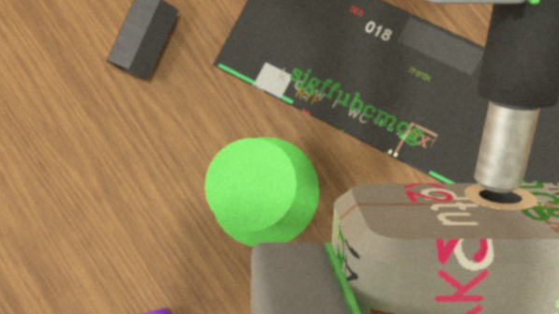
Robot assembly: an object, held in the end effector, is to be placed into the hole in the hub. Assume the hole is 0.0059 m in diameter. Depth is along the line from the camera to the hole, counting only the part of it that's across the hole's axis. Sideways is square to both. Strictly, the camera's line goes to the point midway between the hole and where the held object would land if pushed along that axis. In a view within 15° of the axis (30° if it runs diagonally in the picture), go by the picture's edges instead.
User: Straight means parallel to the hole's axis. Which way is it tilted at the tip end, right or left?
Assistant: left
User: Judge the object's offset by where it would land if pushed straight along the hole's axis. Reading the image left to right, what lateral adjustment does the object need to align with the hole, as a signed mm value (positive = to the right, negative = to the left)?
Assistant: +0.6 mm
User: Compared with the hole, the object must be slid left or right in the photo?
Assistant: Right
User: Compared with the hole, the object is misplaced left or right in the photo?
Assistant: Left
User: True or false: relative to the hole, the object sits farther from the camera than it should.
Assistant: False
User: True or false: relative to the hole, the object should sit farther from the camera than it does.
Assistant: True
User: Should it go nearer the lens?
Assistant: No
